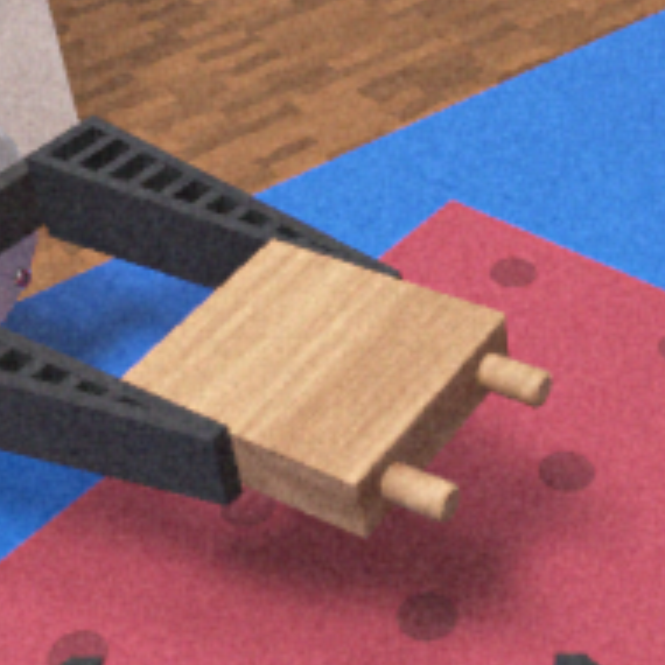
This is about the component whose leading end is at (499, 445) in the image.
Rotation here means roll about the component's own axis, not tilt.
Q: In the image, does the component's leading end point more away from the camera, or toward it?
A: toward
